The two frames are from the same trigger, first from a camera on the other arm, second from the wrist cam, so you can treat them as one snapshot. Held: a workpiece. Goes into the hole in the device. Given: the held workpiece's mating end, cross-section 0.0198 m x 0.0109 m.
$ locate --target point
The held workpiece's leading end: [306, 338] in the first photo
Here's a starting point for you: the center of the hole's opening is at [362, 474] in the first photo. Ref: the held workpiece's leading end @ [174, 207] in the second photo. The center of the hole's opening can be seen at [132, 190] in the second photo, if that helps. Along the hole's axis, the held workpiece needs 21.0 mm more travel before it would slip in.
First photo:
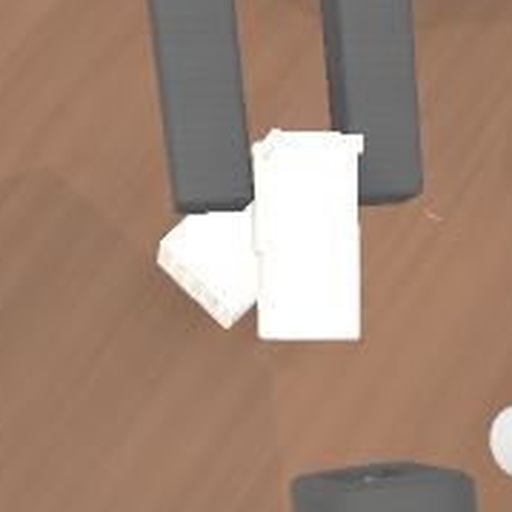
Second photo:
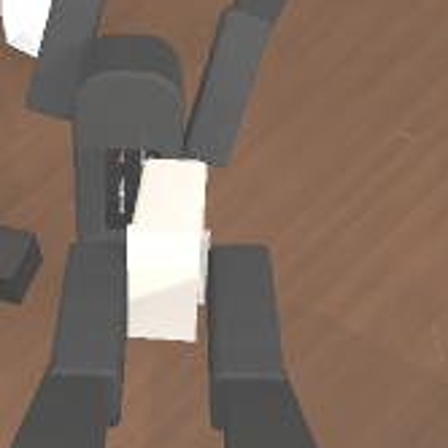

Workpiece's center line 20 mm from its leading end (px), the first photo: [302, 185]
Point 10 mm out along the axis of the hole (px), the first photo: [354, 410]
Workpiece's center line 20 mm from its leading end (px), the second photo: [164, 271]
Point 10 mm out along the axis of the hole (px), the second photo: [131, 220]
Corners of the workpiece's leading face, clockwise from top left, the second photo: [144, 157], [206, 160], [202, 254], [144, 250]
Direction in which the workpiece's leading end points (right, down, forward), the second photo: [0.10, -0.62, 0.78]
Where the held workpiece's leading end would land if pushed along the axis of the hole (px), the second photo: [172, 143]
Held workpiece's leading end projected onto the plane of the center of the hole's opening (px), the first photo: [327, 487]

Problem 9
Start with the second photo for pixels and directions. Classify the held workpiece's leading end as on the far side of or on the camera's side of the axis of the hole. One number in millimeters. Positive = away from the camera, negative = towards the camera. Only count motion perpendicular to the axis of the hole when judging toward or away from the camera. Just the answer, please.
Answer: -11.4

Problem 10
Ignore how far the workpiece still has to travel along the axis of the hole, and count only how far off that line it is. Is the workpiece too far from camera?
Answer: No

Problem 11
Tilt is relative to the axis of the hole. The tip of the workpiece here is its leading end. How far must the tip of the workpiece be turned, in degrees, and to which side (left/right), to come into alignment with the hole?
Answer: 6 degrees, left

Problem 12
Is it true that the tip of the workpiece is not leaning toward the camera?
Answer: Yes

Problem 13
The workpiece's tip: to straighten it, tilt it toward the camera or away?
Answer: Toward, by 5°.

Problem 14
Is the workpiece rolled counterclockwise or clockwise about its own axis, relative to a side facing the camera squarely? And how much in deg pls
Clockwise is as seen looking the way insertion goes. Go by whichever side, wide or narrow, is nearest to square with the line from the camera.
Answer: Counterclockwise, 6 deg

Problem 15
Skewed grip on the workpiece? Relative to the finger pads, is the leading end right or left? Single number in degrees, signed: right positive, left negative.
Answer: 4

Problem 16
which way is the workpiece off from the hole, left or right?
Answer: right

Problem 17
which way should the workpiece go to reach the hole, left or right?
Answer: left

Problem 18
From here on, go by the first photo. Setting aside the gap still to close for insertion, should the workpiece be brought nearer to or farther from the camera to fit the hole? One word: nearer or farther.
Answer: farther

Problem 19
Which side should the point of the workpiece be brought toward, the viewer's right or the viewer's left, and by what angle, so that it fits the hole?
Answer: The viewer's right, 7°

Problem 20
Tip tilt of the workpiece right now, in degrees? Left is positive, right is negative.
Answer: +7°
